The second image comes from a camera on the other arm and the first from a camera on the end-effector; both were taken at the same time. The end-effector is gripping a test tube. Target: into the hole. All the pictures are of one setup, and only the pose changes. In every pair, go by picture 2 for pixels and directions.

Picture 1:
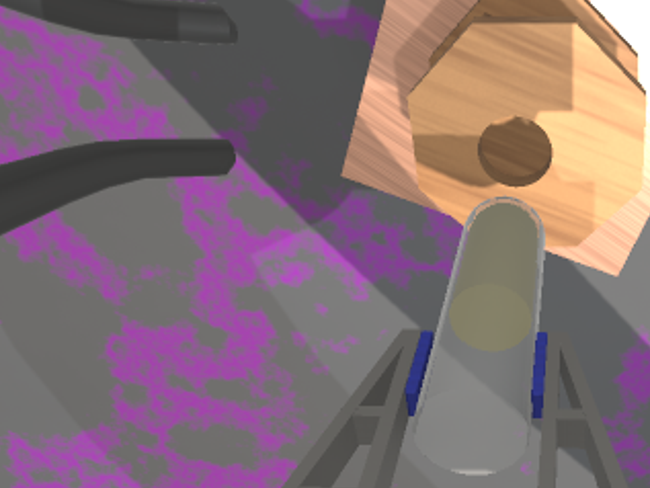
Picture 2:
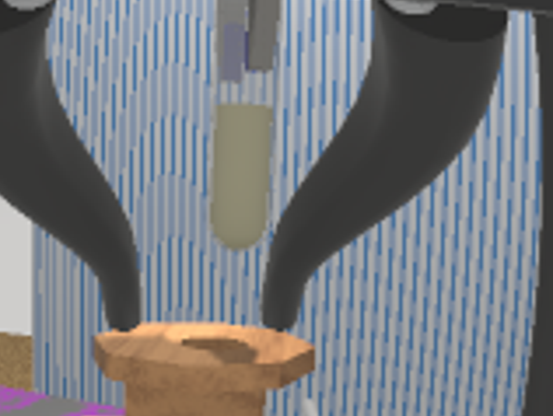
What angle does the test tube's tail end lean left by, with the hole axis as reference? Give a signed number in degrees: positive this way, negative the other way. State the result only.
-0.9

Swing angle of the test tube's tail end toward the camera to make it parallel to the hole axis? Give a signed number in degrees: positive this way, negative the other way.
0.3

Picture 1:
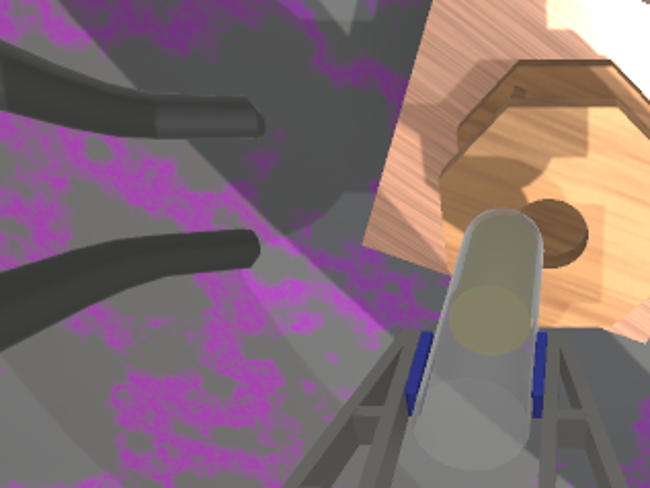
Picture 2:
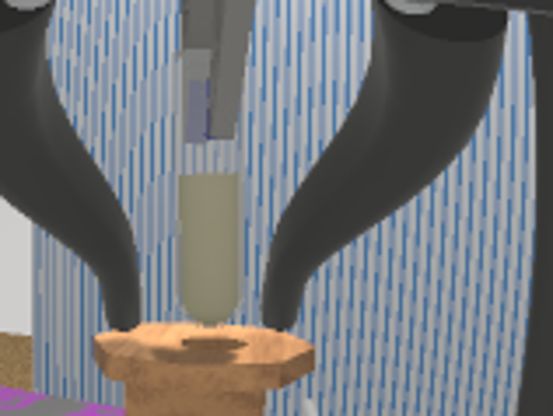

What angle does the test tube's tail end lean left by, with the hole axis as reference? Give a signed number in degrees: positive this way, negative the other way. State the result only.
2.2

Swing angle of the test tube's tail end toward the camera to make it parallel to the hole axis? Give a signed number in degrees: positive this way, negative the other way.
-0.4

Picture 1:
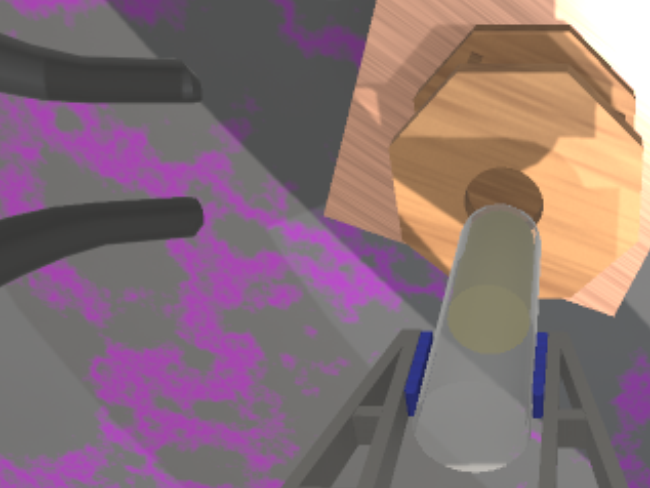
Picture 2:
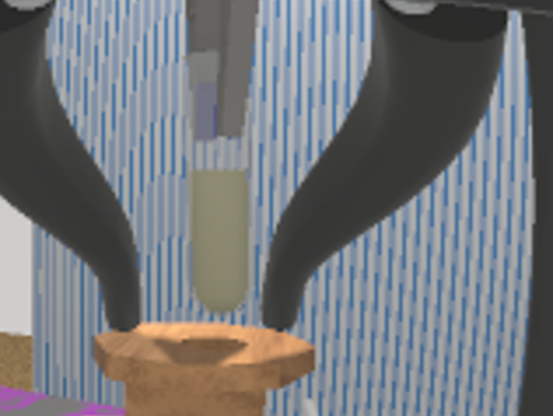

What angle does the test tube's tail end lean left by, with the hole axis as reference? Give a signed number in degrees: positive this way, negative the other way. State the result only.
2.9

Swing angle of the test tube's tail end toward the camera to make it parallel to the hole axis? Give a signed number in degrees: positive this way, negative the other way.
0.3

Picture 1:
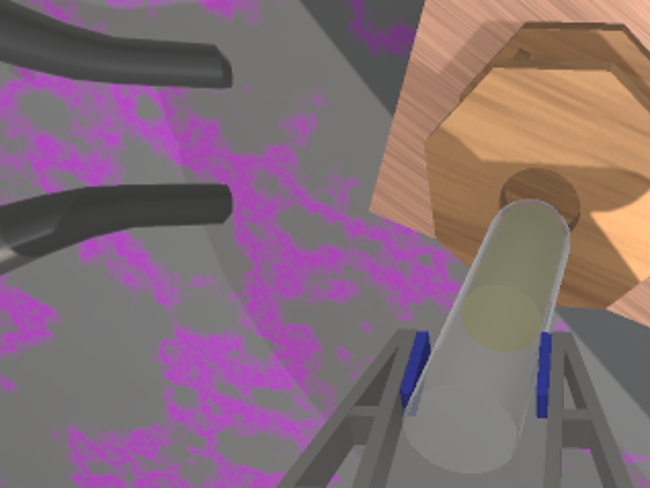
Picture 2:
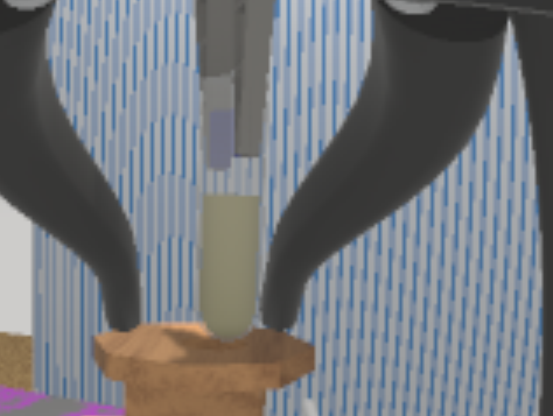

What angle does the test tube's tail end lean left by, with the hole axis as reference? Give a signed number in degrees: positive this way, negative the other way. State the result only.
0.0

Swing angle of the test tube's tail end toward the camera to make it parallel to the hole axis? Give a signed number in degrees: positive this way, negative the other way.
0.0

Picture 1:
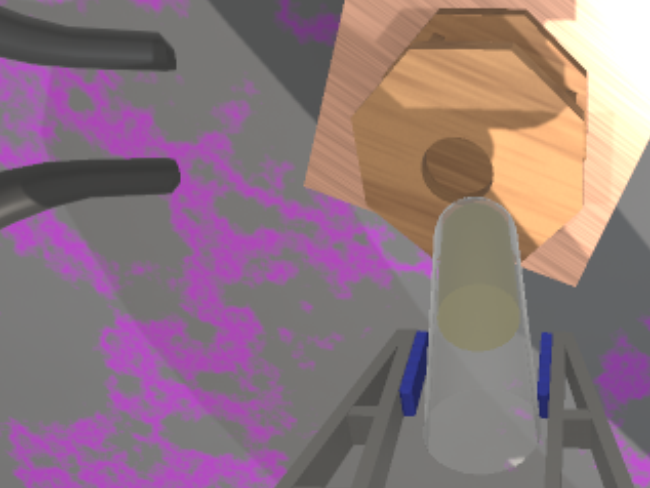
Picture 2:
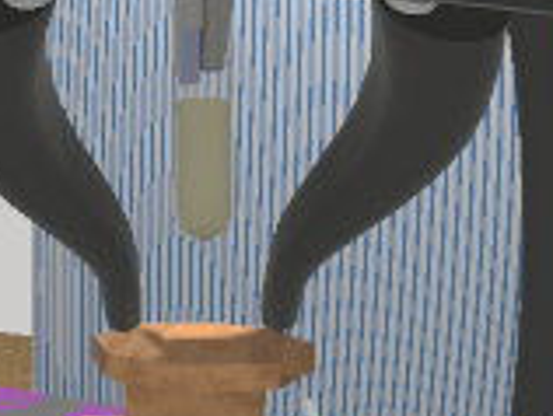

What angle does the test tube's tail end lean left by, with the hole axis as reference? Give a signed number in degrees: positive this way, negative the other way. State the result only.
2.5

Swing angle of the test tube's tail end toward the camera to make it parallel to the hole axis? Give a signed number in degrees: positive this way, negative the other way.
8.9

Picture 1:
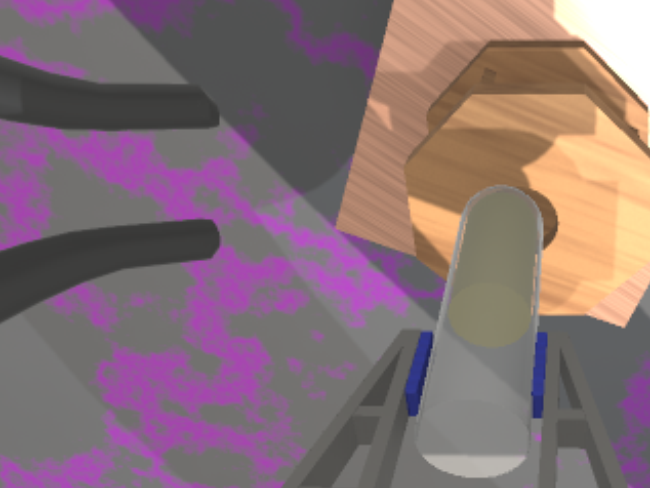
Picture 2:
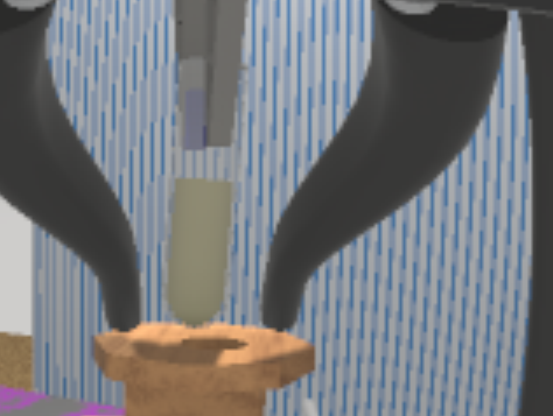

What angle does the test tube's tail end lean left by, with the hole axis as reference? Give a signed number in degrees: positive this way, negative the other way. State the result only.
-2.8

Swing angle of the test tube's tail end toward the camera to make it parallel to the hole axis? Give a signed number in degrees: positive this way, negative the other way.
1.2
